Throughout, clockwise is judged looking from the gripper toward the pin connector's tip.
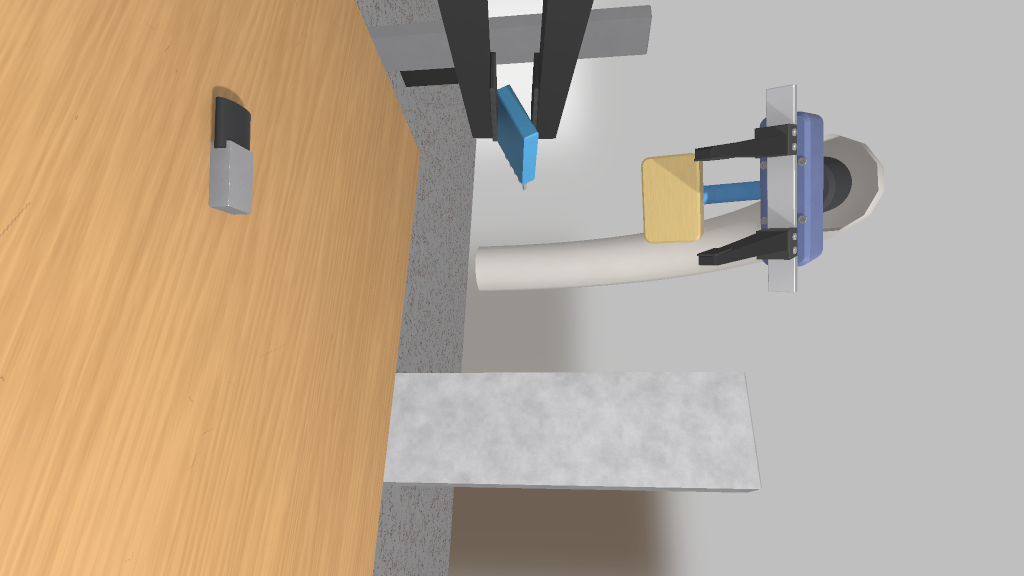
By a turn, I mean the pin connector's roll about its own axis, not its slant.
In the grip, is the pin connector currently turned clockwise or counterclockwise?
Counterclockwise
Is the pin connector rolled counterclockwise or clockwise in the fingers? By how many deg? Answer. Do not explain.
27.8° counterclockwise
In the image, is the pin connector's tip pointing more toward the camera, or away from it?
Away
